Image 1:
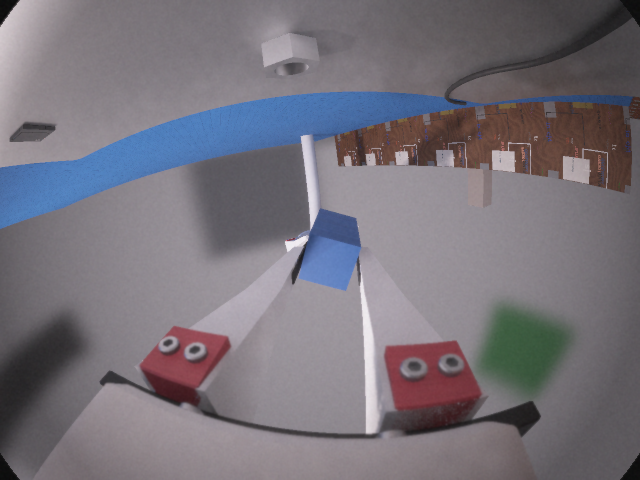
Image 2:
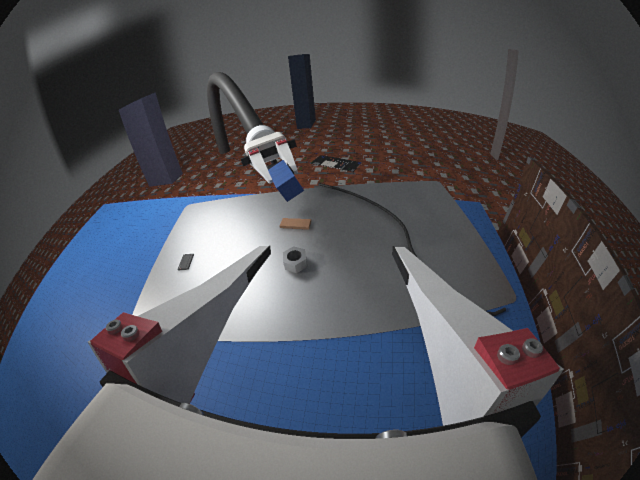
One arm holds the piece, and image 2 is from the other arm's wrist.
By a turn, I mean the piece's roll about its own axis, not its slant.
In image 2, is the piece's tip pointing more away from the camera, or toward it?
toward
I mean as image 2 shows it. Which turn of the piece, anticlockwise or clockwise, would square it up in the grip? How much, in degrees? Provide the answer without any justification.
16° clockwise
